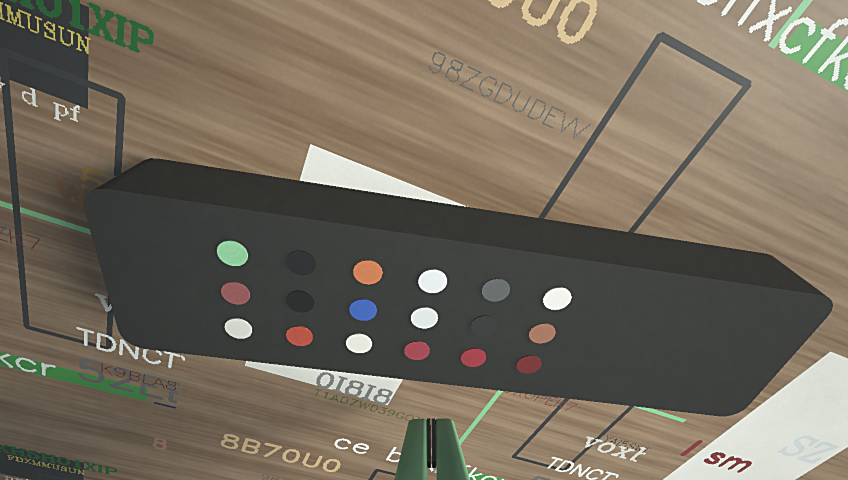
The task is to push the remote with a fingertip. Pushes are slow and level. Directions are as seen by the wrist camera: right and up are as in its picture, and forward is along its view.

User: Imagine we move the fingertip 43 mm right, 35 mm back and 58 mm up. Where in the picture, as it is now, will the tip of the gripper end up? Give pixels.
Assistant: [605, 250]

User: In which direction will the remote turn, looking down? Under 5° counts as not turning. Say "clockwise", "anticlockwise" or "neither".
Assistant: anticlockwise
